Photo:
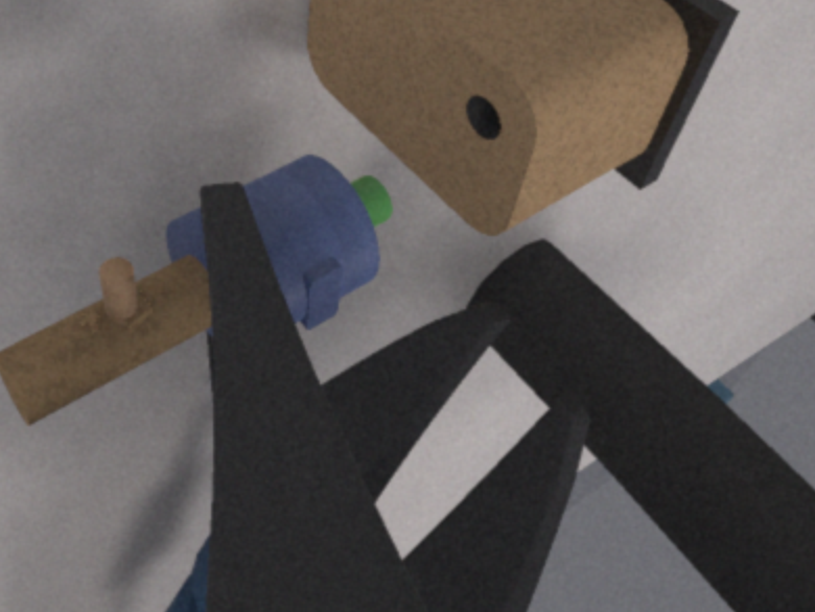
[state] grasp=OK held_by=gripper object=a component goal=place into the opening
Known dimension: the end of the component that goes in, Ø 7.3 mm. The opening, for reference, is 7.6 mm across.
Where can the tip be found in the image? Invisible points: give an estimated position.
[376, 197]

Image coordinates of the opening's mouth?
[483, 117]

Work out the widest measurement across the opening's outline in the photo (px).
49

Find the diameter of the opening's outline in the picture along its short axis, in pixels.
29

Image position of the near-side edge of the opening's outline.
[496, 110]

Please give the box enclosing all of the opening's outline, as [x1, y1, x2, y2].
[466, 95, 501, 140]

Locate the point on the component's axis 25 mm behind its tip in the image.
[230, 274]

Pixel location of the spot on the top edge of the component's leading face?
[364, 174]

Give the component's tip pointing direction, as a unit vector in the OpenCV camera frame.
[0.84, -0.41, 0.35]

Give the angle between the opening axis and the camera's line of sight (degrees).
54

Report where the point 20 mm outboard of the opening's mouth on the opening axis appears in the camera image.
[382, 169]

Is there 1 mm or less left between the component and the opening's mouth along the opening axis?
no

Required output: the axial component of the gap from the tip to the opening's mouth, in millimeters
25

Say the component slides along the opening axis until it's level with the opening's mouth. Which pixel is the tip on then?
[504, 129]

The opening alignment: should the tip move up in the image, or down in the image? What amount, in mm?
3 mm up

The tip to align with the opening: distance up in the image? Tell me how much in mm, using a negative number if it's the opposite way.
3

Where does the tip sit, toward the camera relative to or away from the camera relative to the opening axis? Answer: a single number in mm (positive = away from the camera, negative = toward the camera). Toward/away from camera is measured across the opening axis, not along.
-3

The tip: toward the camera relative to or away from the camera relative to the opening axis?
toward

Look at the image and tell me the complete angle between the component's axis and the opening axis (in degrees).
0
